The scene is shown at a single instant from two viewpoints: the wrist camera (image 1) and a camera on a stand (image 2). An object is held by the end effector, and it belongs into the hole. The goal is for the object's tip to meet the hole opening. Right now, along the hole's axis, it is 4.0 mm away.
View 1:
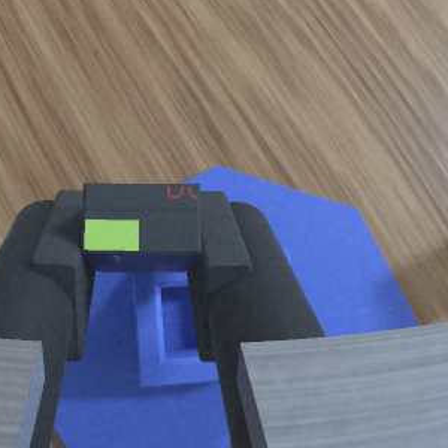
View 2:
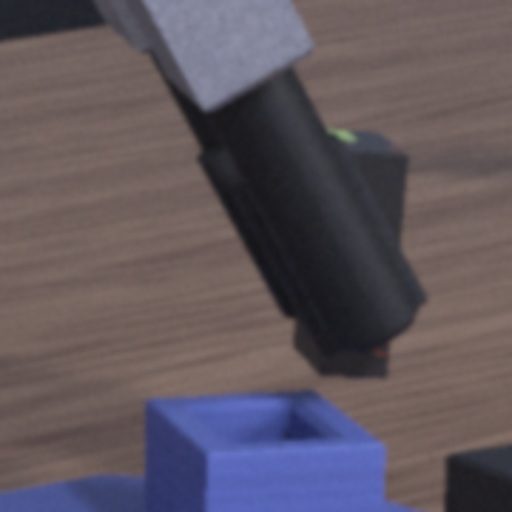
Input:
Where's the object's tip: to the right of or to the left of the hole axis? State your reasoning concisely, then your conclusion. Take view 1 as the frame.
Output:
Tip at (141, 247), hole at (216, 319)
Gap along the axis ≈ 4.0 mm
Pushed straight in, it lands at (141, 248)
Its miss has a component of 75.1 px to the left
Scale that way ≈ 5.12 px/mm
Offset = 75.1 / 5.12 = 14.7 mm
=> left
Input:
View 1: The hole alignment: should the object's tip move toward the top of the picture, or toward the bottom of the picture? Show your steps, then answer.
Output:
Tip at (141, 247), hole at (216, 319)
Gap along the axis ≈ 4.0 mm
Pushed straight in, it lands at (141, 248)
Its miss has a component of 72.3 px toward the top of the picture
Scale that way ≈ 5.01 px/mm
Offset = 72.3 / 5.01 = 14.4 mm
=> down
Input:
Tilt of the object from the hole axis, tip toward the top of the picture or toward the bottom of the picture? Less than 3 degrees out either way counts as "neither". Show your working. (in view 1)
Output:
Tip at (141, 247)
30 mm back along its center line: (141, 221)
If it were straight, that would be at (140, 238)
The difference has a component of 16.3 px toward the top of the picture
At about 7.02 px/mm, that's 16.3 / 7.02 = 2.3 mm
Its tail end leans asin(2.3 / 30) = 4° that way, so its tip points toward the bottom of the picture
=> down
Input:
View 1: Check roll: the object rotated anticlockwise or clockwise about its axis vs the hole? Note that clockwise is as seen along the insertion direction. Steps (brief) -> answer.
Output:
Across its tip, its midline runs from (100, 246) to (181, 247)
Matched to the hole, that would run from (100, 249) to (181, 244)
So it's rolled about 4° clockwise
=> clockwise
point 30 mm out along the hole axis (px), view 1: (241, 334)
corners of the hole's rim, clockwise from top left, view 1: (160, 287), (265, 278), (271, 349), (165, 360)
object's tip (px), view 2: (339, 364)
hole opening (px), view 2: (262, 420)
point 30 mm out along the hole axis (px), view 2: (265, 213)
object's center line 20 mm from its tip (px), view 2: (352, 229)
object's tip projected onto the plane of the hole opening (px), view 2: (338, 391)
